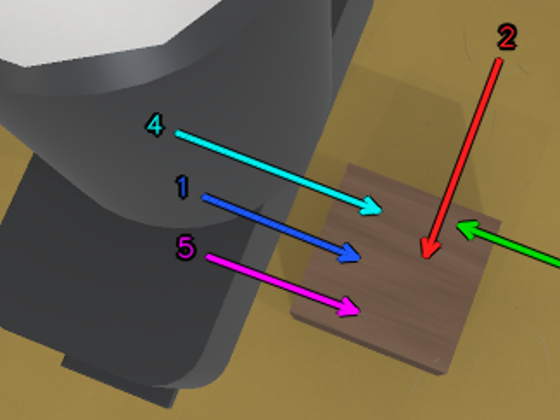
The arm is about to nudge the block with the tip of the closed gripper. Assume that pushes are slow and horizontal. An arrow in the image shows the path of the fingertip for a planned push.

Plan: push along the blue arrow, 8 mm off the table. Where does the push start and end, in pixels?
From (204, 196) to (356, 257)

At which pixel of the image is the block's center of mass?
(394, 271)

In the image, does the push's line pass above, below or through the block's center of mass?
Through it

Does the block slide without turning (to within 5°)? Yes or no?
Yes
